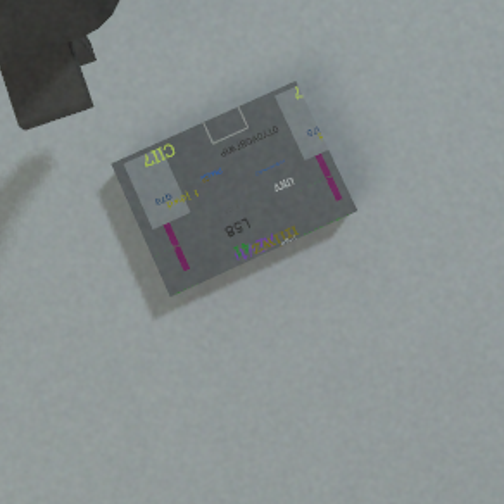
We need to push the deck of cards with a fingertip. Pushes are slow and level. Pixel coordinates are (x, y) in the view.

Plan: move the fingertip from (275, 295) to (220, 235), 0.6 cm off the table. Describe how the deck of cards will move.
It slides, and turns clockwise by about 15° (seen from above).
